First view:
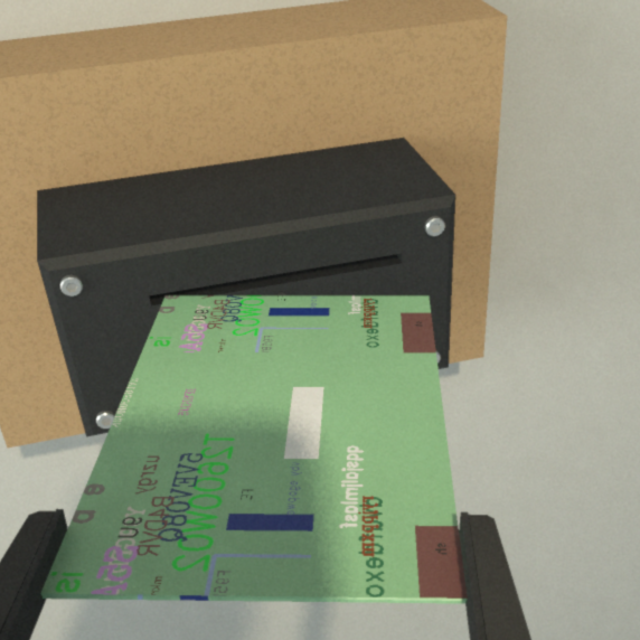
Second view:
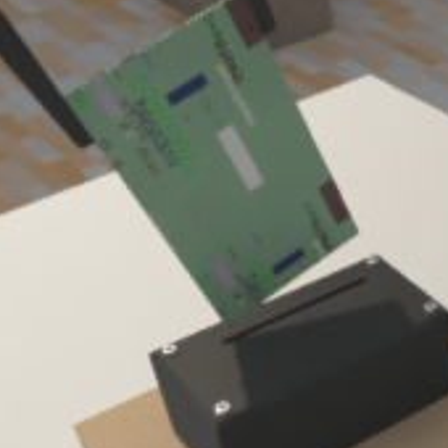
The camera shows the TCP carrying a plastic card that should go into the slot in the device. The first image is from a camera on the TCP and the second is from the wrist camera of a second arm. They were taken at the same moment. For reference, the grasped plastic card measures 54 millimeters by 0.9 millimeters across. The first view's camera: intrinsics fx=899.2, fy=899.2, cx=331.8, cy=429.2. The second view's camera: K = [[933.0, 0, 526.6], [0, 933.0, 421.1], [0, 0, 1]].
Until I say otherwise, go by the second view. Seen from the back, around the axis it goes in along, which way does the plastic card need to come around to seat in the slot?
Counterclockwise
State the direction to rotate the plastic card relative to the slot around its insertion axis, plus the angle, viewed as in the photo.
counterclockwise, 2°
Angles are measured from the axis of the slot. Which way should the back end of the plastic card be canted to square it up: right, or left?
It should be canted right.
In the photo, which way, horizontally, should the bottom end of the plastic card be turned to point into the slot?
Left
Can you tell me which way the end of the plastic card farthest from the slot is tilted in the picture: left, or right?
Left
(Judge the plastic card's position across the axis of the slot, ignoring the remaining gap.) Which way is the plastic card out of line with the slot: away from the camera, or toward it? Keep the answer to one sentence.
It is out of line away from the camera.
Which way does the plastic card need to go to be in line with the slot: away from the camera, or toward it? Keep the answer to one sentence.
It needs to go toward the camera.
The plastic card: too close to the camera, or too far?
Too far
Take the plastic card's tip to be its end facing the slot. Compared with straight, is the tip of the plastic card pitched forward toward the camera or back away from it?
The tip is pitched back away from the camera.
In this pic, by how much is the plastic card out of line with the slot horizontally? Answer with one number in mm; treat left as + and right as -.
-0.7 mm
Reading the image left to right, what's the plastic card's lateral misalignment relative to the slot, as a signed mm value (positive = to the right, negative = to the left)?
+0.7 mm
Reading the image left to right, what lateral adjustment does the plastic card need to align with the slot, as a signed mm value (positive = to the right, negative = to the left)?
-0.7 mm
